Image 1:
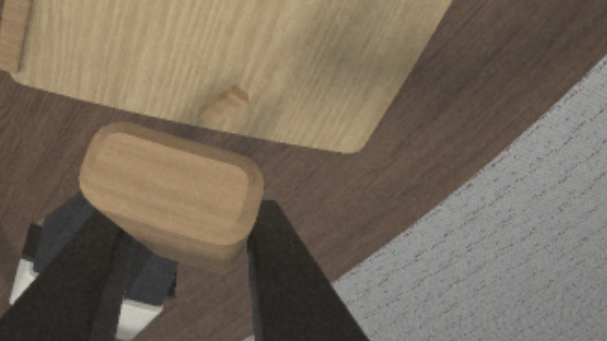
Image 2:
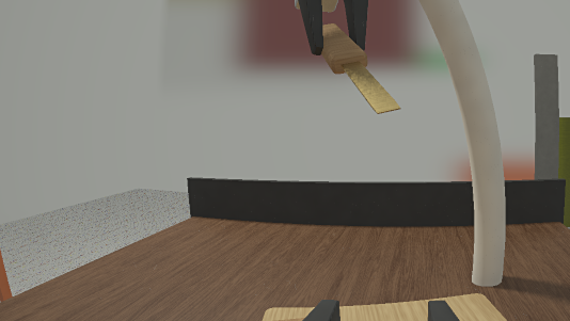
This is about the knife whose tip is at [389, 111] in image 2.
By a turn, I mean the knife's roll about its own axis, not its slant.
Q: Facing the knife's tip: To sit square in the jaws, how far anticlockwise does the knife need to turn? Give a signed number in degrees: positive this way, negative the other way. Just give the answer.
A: -16.6
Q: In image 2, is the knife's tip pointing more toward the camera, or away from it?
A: toward
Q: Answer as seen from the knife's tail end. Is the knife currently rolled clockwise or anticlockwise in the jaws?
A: clockwise
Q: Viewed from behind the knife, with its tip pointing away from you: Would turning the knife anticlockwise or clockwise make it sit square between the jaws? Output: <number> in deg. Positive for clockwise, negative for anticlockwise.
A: -16.6
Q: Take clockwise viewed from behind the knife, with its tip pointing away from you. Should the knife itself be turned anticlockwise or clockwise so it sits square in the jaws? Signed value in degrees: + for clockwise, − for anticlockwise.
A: -16.6
